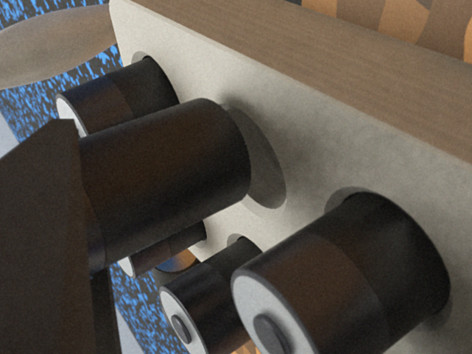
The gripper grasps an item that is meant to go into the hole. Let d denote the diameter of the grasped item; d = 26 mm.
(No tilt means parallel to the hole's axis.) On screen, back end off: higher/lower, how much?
Higher, 3.5°
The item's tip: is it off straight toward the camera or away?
Away, by 8.1°.
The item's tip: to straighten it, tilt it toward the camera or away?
Toward, by 8.1°.
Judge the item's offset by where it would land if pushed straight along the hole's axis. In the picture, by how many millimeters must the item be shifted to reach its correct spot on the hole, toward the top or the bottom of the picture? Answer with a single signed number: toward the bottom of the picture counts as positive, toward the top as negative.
+5.7 mm
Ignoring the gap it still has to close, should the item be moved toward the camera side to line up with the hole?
No
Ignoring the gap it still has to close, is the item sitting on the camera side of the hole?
Yes
